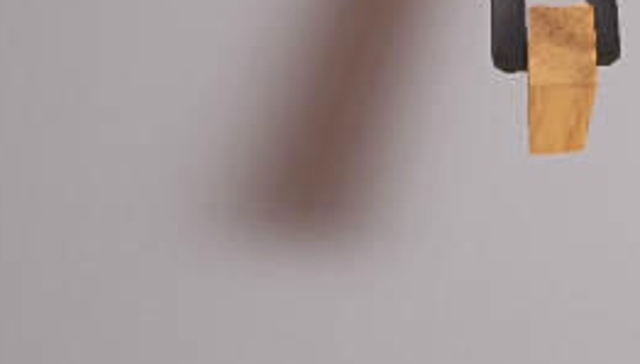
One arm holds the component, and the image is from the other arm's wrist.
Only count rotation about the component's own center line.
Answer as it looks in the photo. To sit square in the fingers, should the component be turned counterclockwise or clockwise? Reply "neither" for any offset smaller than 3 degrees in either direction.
counterclockwise
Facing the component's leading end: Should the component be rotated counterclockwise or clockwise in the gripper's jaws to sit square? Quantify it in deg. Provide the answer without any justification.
5 degrees counterclockwise
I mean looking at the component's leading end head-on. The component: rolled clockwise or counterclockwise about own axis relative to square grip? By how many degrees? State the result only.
5 degrees clockwise
